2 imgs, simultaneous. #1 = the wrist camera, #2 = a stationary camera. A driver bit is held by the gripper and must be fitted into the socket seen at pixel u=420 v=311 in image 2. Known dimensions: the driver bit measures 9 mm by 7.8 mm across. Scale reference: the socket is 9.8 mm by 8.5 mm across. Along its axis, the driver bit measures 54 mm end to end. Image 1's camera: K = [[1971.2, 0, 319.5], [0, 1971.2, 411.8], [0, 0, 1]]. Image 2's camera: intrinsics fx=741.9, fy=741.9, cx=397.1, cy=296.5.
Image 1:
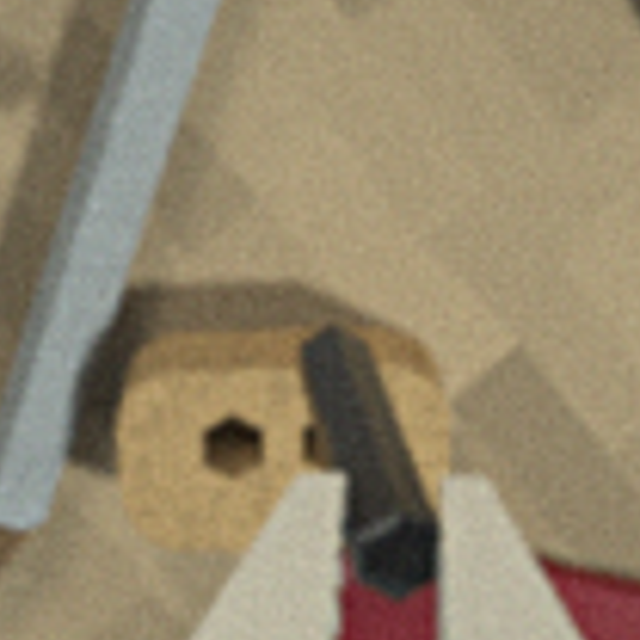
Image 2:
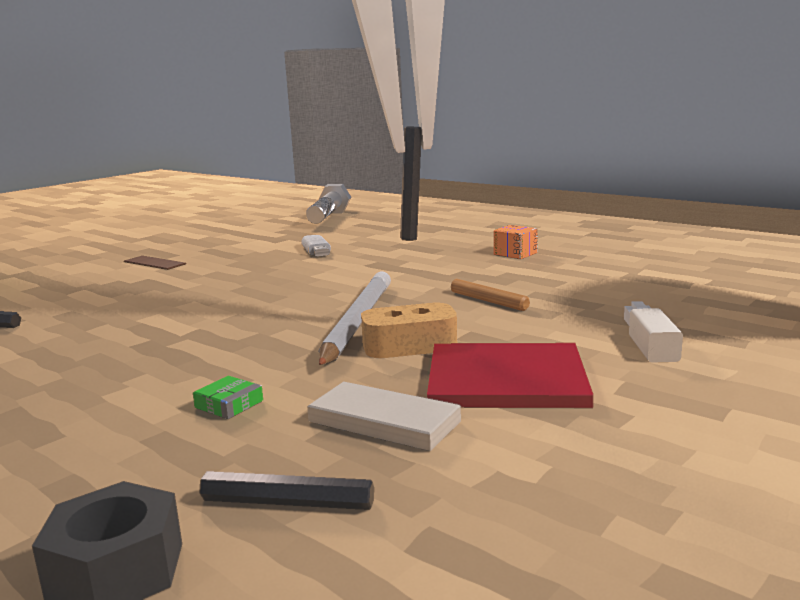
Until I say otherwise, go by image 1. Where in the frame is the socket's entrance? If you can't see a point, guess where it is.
(333, 444)

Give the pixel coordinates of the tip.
(333, 358)

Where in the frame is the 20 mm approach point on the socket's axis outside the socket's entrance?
(338, 505)

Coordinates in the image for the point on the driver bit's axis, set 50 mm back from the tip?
(394, 541)

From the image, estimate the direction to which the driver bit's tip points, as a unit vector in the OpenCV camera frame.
[-0.10, -0.36, 0.93]

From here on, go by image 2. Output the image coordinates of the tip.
(408, 239)

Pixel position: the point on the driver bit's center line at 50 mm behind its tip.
(412, 135)

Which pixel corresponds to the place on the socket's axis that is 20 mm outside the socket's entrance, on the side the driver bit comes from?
(419, 270)

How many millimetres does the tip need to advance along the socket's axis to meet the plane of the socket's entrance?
30 mm

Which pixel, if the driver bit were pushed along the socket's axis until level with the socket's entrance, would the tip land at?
(410, 297)

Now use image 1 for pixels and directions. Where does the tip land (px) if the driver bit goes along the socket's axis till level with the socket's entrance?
(326, 280)

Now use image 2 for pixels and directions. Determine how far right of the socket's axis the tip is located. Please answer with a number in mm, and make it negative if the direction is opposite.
-5

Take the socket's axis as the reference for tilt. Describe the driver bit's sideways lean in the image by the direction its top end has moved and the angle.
Right, 4.5°

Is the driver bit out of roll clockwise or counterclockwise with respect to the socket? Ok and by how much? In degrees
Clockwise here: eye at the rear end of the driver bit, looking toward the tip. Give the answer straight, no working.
clockwise, 1.7°

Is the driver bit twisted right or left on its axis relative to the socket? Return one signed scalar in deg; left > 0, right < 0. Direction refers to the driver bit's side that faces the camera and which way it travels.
1.7

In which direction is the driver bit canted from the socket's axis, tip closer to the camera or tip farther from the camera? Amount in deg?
closer, 1.0°

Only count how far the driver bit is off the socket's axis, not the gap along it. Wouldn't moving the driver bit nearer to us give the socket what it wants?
Yes

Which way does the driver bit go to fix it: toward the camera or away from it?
Toward the camera, 22 mm.
